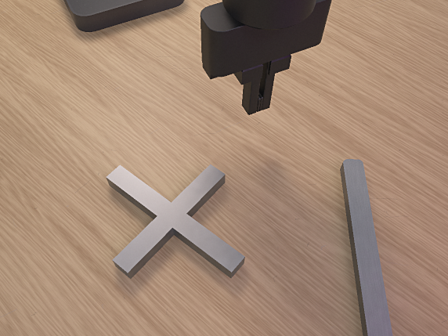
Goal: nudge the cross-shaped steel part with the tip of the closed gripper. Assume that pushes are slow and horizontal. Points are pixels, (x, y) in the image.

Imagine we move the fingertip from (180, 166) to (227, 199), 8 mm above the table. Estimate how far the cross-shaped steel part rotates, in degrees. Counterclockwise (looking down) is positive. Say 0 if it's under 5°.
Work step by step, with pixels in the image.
In the image, it goes mostly right.
The center of mass is at (172, 218).
The push's line passes above the center of mass.
Pushing right, above the center of mass, turns it clockwise.
Answer: -31
